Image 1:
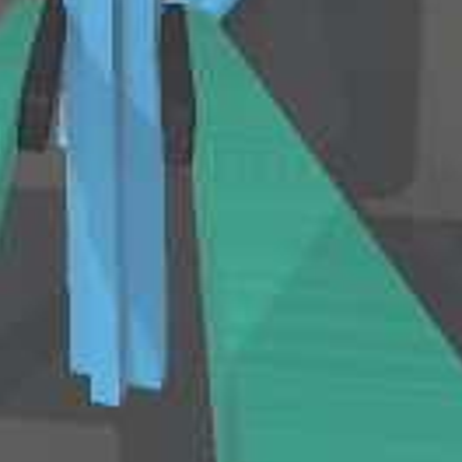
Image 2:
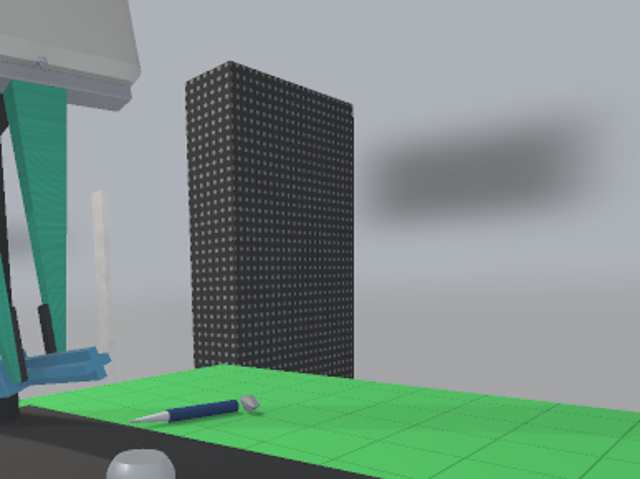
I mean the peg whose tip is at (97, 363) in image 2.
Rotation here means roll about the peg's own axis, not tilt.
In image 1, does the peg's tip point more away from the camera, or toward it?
away
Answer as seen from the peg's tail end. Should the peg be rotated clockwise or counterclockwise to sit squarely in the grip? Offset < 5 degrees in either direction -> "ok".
counterclockwise
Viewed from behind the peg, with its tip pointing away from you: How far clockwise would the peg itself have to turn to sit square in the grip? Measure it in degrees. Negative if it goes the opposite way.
-15.7
